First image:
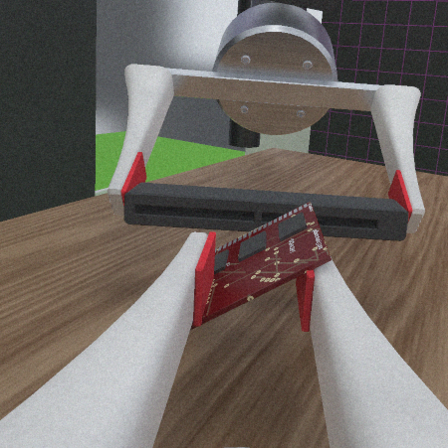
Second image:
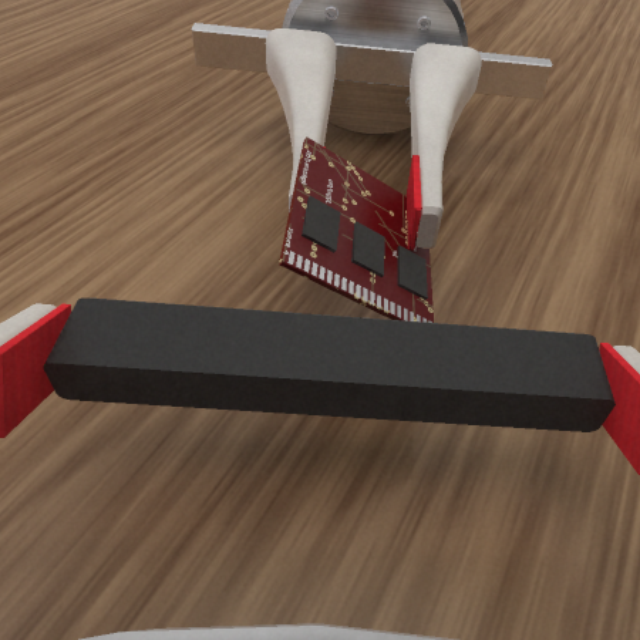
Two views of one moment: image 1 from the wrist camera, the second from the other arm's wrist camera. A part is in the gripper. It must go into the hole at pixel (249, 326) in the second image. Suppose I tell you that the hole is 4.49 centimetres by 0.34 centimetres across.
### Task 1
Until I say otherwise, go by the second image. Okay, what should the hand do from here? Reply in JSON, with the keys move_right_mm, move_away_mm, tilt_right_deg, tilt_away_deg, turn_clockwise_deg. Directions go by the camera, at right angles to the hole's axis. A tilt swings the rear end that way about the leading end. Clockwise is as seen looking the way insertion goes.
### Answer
{"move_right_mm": -23.8, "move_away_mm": 0.3, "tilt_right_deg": 0, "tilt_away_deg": 0, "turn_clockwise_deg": 32}
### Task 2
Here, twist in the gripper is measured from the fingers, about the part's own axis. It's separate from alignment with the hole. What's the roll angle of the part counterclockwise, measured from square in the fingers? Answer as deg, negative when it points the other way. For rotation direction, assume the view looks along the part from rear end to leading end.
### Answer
32
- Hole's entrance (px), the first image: [319, 221]
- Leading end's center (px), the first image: [257, 230]
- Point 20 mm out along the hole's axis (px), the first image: [327, 240]
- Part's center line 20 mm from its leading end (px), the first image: [255, 252]
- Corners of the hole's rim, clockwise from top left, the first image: [261, 213], [377, 220], [376, 229], [261, 221]
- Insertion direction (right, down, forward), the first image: [-0.04, -0.16, 0.99]
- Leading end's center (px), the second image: [361, 302]
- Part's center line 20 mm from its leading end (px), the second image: [364, 241]
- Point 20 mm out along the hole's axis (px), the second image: [264, 259]
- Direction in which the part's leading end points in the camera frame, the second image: [-0.01, 0.67, -0.74]
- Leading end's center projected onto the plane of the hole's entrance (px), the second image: [359, 338]
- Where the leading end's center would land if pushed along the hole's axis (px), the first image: [258, 221]
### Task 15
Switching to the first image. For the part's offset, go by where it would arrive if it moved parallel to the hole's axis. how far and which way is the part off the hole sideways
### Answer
23 mm left
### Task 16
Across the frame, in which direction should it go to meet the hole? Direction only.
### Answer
right
